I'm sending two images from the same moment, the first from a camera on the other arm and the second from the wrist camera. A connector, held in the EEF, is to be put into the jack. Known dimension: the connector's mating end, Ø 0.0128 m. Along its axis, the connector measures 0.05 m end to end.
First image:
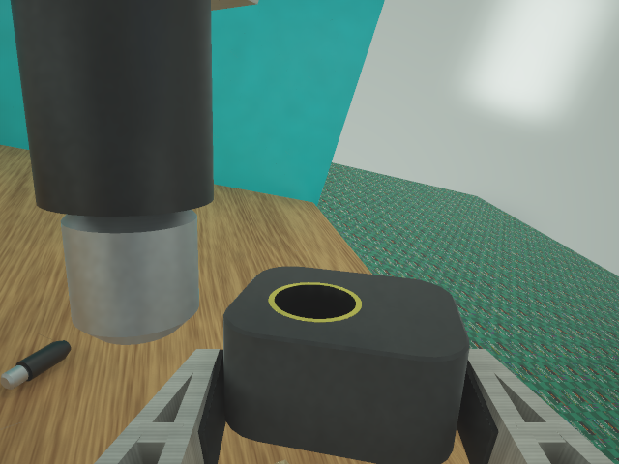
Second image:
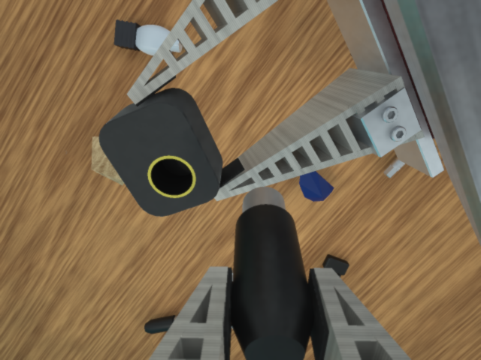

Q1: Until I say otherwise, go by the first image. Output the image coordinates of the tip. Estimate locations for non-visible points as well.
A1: (139, 323)
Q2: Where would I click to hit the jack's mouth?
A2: (315, 300)
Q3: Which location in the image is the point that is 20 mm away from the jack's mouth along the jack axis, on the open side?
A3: (321, 180)
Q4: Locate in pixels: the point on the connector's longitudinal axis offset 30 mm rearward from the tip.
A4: (120, 25)
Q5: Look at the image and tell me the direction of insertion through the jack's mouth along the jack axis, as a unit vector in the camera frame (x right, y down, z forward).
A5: [-0.05, 0.96, 0.26]
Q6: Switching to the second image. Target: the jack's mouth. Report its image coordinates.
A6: (171, 177)
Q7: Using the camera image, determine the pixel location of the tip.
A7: (263, 201)
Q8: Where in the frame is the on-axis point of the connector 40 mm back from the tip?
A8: (271, 309)
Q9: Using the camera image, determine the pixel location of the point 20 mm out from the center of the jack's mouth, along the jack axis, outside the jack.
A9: (156, 213)
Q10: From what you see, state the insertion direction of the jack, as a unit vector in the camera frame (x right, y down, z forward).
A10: [0.02, -0.48, 0.88]
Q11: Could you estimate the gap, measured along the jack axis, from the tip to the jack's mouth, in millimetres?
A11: 6.2 mm
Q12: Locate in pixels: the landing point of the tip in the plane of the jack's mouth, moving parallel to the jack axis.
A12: (262, 190)
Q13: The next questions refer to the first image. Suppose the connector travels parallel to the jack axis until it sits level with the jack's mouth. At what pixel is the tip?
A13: (143, 373)
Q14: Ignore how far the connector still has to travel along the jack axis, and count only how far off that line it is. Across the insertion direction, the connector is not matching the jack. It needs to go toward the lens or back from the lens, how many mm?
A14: Back from the lens, 18.8 mm.
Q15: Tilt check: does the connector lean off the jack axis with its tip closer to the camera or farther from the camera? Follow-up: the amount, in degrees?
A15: 0.0 degrees
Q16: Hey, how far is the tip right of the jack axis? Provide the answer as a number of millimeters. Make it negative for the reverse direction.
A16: -22.9
